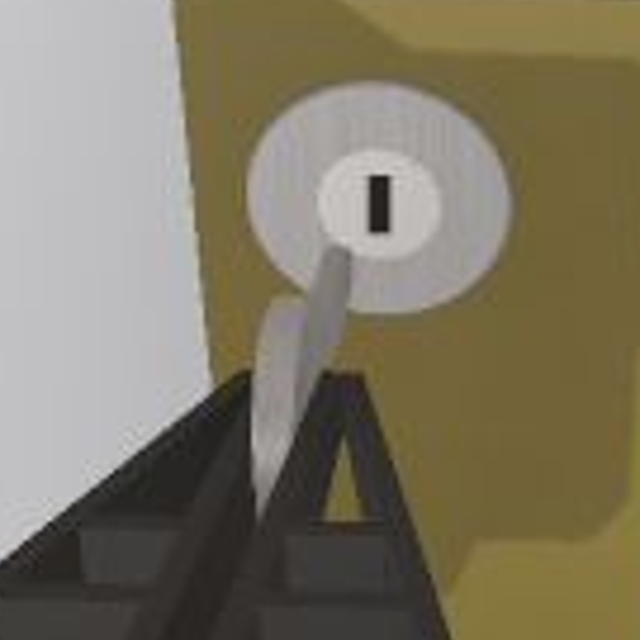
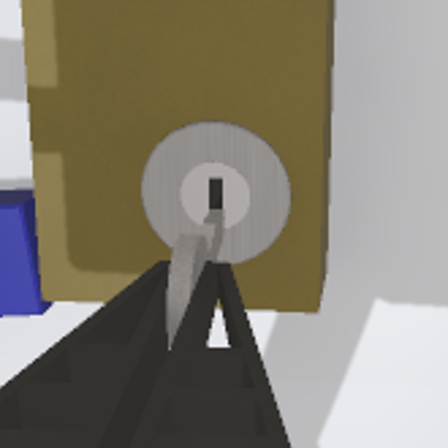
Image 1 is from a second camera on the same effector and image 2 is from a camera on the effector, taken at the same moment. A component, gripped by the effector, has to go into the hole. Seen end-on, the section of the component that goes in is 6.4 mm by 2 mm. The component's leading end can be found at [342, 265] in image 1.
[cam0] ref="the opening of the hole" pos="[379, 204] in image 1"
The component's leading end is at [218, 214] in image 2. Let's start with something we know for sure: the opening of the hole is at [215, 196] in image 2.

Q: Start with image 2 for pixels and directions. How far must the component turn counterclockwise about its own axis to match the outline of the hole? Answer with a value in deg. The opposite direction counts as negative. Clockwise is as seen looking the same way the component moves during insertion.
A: 0

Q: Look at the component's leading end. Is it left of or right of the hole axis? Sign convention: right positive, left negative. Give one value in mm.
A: 2.5

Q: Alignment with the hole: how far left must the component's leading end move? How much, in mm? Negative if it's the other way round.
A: 2.5

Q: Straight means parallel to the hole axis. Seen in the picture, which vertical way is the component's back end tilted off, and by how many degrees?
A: Down, 7°

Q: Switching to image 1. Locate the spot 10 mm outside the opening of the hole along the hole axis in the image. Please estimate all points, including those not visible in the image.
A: [371, 254]

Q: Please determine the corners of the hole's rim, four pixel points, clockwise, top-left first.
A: [366, 174], [390, 175], [392, 234], [368, 234]

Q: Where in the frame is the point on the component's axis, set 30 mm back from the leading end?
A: [293, 410]

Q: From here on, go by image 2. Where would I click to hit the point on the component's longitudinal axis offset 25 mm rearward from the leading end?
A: [196, 282]

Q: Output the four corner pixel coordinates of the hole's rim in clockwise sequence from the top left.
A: [208, 177], [222, 177], [222, 214], [209, 214]

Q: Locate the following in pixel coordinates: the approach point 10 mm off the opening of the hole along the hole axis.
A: [205, 211]

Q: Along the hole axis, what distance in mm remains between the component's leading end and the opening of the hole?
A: 12.0 mm

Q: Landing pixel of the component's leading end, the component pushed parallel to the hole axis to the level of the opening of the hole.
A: [229, 195]

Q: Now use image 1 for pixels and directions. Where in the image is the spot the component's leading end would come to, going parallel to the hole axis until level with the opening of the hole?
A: [354, 205]
